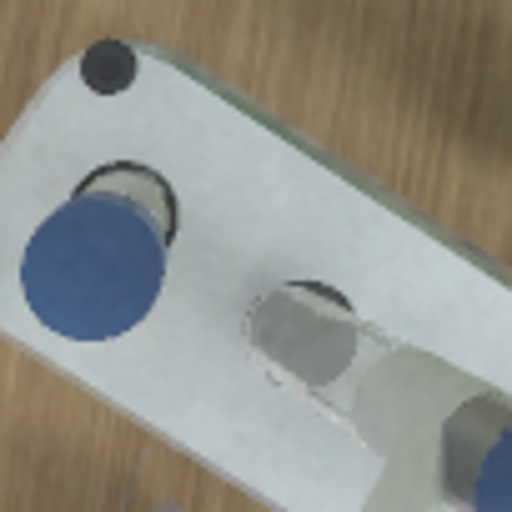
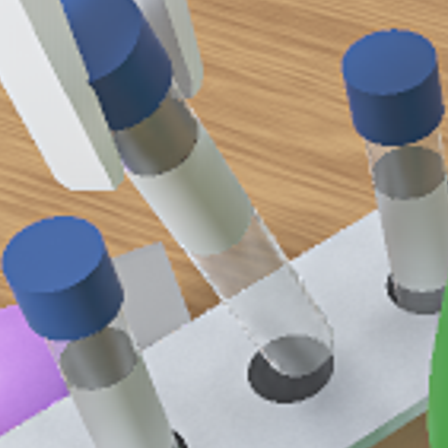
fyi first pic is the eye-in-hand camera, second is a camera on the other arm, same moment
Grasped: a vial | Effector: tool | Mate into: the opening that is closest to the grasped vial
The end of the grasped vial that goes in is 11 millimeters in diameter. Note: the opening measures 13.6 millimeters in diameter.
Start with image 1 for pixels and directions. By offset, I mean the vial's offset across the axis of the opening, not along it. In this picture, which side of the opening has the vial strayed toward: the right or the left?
It has strayed toward the left.
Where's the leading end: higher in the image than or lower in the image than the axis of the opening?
higher
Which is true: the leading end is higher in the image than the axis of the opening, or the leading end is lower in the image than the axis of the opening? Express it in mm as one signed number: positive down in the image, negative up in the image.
-1.3
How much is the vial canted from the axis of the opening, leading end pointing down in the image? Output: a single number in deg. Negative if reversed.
-1
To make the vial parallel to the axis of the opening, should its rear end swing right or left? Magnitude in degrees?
15° left
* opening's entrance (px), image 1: (304, 334)
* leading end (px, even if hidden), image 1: (284, 329)
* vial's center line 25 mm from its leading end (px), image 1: (353, 371)
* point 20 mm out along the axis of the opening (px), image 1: (312, 367)
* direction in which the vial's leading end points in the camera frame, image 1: [-0.42, 0.02, 0.91]
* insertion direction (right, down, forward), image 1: [-0.16, 0.04, 0.99]
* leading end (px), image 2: (301, 346)
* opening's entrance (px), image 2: (290, 368)
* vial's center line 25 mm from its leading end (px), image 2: (249, 271)
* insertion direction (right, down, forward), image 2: [0.08, 0.58, 0.81]
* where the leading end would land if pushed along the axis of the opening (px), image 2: (304, 357)
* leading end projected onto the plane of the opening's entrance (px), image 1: (283, 325)
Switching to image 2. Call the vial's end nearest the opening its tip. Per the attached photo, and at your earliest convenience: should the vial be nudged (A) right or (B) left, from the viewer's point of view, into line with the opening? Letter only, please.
B
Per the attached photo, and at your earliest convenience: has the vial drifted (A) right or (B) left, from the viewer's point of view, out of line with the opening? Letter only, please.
A
